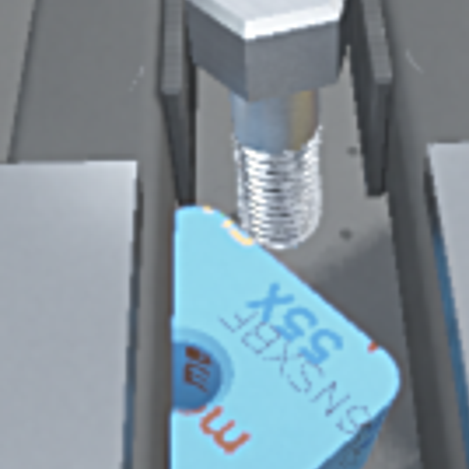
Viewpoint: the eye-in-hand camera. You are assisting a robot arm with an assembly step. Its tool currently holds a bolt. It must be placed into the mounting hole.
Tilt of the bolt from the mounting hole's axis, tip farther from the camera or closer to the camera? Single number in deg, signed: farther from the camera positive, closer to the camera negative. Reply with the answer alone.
2
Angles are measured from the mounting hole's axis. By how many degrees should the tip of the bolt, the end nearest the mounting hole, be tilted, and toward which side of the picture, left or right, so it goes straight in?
7° to the left
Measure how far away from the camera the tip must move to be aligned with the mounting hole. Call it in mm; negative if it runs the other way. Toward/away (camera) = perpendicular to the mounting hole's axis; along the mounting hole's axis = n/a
-10.8
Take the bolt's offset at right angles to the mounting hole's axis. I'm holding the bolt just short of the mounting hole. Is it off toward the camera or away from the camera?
It's off away from the camera.
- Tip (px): [279, 218]
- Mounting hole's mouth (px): [181, 370]
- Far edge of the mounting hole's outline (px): [187, 336]
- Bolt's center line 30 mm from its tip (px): [272, 46]
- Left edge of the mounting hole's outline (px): [140, 365]
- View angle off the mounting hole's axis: 29 deg
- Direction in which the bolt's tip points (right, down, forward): [0.06, 0.77, 0.64]
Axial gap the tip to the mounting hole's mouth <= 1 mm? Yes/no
No
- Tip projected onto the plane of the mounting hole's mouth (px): [262, 313]
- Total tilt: 7 deg
